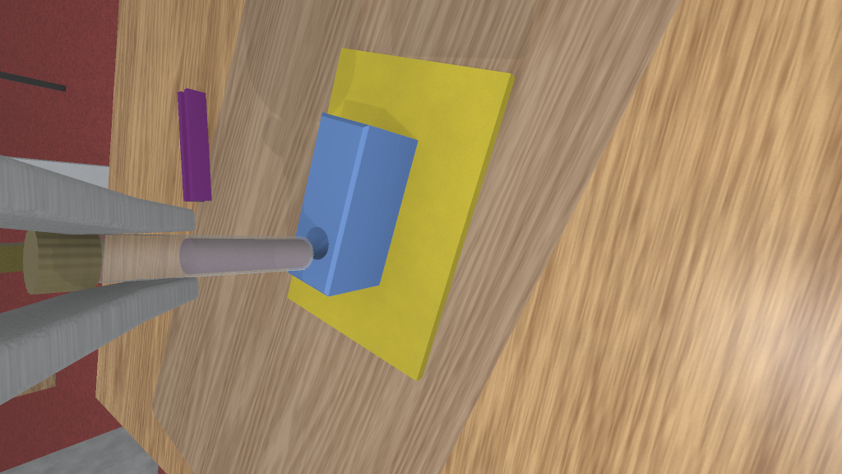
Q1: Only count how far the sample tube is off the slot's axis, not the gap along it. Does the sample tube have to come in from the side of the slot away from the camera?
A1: No
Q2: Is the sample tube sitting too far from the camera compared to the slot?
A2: No
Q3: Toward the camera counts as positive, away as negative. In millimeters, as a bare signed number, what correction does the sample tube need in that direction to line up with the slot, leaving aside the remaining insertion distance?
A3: -3
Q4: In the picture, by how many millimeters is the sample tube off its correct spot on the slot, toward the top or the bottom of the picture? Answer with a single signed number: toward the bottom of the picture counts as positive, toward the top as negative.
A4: +4 mm
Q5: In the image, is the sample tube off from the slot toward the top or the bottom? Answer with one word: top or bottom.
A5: bottom
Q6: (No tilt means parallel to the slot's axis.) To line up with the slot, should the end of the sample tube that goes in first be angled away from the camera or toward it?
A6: away
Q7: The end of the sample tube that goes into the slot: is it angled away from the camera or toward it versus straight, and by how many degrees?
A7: Toward the camera, 4°
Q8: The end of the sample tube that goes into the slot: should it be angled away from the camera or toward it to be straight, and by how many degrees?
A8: Away from the camera, 4°
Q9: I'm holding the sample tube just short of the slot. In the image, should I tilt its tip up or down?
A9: Up
